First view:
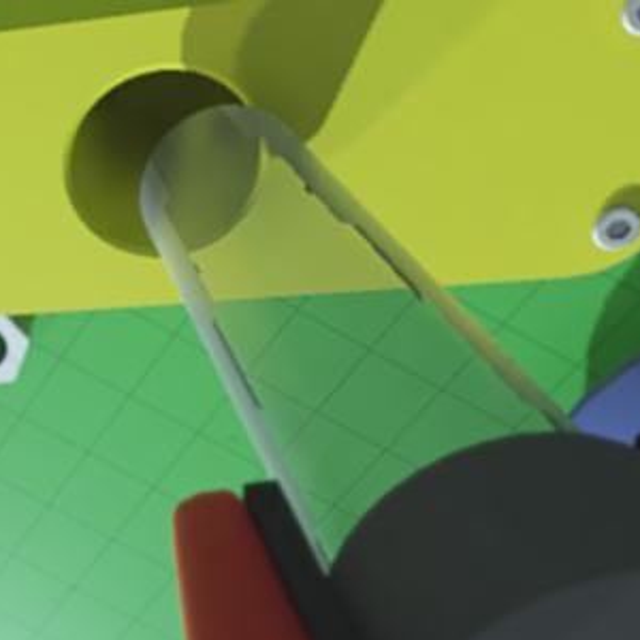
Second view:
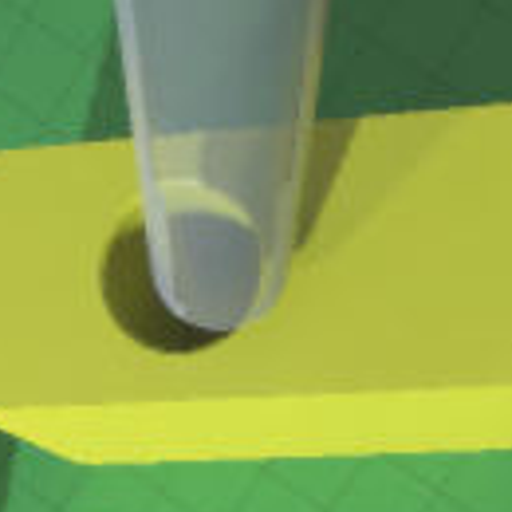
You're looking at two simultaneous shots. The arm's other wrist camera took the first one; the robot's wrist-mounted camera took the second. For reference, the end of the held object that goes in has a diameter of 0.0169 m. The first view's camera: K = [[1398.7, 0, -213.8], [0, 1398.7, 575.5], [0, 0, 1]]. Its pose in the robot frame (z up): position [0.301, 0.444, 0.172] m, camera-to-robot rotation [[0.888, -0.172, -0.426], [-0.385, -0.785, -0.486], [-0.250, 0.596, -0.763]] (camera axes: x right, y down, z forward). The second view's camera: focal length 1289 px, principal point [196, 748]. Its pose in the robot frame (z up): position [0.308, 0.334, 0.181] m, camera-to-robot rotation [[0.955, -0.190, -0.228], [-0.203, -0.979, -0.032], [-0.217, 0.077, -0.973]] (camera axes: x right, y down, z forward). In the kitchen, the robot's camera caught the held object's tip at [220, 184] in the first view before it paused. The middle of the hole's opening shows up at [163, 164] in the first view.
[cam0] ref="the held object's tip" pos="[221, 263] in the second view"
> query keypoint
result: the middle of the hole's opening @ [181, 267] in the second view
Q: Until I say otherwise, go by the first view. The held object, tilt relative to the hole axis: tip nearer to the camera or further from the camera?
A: Further
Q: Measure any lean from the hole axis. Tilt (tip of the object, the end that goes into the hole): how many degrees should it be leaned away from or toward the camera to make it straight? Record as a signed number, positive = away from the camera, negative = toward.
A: -6°
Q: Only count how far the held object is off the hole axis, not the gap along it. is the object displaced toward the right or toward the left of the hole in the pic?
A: toward the right
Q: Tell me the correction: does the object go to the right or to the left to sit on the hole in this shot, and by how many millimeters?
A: To the left, 6 millimeters
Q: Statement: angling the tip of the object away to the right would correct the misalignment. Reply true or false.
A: true
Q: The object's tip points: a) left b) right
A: a
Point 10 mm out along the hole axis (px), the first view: [158, 200]
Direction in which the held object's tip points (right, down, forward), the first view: [0.07, -0.52, 0.85]
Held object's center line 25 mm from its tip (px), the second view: [221, 171]
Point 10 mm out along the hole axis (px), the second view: [161, 242]
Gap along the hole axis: 4 mm
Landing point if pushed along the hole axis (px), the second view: [227, 273]
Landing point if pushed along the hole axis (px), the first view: [220, 169]
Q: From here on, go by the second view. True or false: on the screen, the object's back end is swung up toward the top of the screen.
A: True
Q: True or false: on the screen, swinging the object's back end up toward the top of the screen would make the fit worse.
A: True
